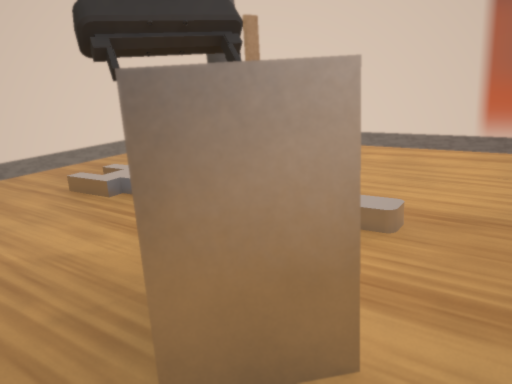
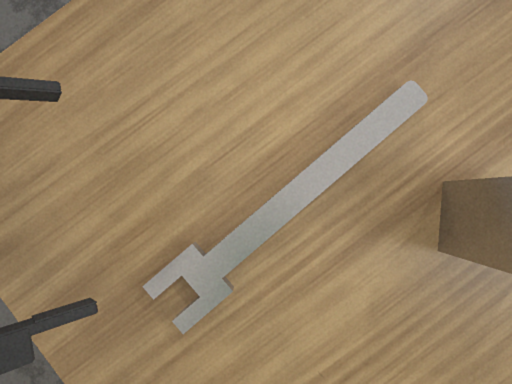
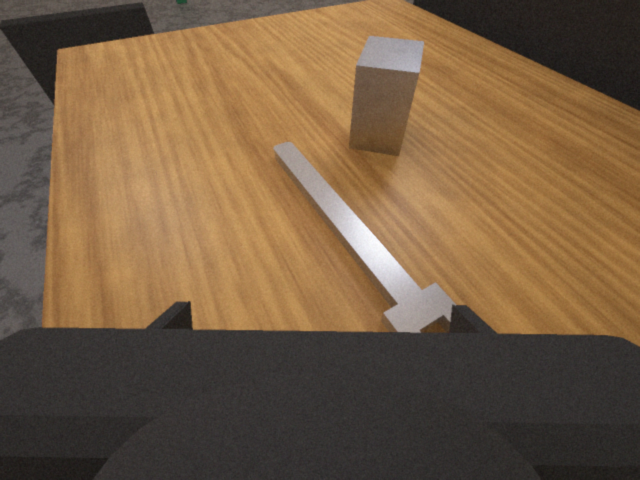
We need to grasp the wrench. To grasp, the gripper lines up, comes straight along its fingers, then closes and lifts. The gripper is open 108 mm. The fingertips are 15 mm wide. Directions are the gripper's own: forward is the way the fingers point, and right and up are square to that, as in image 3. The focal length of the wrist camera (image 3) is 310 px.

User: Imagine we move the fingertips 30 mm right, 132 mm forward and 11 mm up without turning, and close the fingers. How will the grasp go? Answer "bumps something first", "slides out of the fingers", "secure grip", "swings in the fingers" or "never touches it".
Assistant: slides out of the fingers
